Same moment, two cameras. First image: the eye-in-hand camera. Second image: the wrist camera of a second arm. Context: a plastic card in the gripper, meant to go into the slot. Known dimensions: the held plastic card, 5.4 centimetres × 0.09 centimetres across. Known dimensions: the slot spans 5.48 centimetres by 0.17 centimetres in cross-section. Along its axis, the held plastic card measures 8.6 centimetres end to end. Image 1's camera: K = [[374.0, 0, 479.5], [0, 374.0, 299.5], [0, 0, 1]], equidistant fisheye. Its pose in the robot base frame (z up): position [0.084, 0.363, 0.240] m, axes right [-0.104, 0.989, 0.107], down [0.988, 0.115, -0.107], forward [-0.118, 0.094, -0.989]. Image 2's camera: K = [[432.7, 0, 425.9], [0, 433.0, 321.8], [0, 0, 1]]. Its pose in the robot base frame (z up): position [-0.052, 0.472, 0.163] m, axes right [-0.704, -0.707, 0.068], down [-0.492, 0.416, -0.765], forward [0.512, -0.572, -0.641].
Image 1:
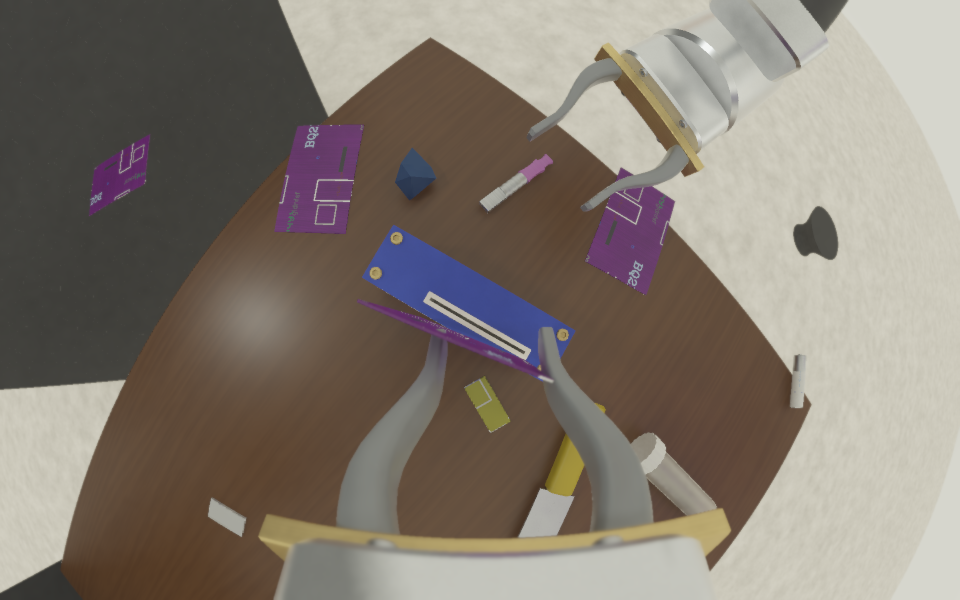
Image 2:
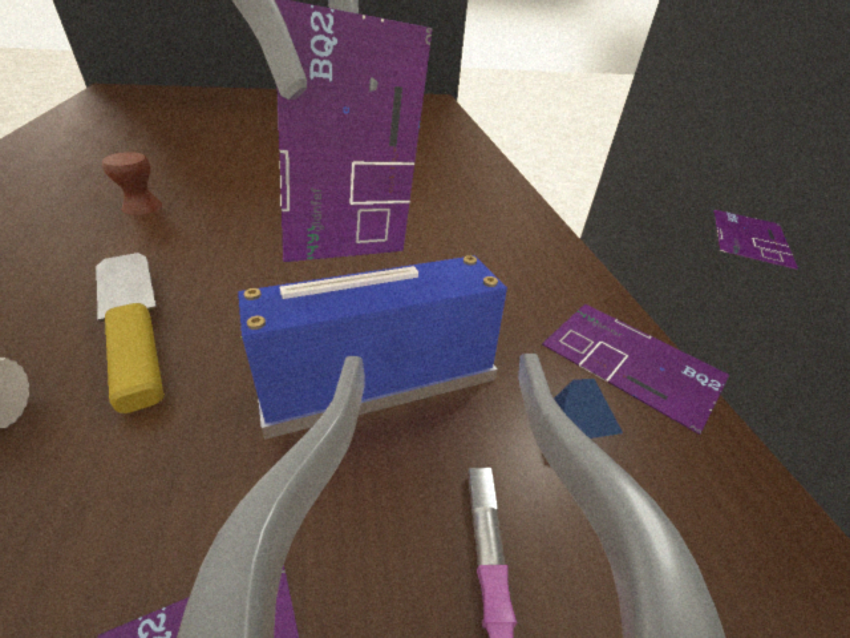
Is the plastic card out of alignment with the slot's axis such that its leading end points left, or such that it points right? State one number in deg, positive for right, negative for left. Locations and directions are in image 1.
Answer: +6

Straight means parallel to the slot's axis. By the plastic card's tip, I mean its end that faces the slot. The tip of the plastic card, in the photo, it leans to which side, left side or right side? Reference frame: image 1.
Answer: right

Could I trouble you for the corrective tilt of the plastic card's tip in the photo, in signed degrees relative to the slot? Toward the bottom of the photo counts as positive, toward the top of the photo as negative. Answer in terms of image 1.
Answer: -3°

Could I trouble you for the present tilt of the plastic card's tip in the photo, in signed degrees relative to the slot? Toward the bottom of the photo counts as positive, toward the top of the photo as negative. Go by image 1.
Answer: +3°

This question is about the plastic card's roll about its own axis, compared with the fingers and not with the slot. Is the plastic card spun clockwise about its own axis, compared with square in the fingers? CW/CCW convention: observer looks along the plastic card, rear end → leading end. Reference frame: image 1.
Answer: yes

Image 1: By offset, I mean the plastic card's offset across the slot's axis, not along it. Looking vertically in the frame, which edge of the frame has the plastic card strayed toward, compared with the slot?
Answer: The bottom edge

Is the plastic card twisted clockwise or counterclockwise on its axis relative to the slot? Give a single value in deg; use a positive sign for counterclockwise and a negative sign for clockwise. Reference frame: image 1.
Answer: +8

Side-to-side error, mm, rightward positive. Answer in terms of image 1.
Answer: -3.5 mm

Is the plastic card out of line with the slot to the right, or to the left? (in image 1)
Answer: left
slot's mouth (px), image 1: [477, 326]
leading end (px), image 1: [471, 339]
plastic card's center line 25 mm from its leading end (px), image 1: [468, 339]
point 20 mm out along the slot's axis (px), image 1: [480, 327]
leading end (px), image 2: [347, 256]
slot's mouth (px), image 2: [352, 279]
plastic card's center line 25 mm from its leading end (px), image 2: [350, 199]
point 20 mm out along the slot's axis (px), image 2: [349, 236]
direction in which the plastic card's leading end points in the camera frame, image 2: [-0.15, 0.83, 0.54]
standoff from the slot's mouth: 7.9 mm
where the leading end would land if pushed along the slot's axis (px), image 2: [348, 271]
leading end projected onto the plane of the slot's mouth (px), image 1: [470, 338]

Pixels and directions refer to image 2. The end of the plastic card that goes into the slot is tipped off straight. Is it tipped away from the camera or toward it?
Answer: toward
